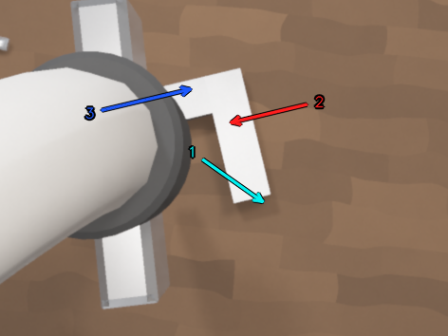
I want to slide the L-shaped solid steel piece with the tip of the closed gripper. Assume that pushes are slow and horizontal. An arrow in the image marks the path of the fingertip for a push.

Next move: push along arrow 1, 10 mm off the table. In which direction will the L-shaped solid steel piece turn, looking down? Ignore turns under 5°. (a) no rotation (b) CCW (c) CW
b
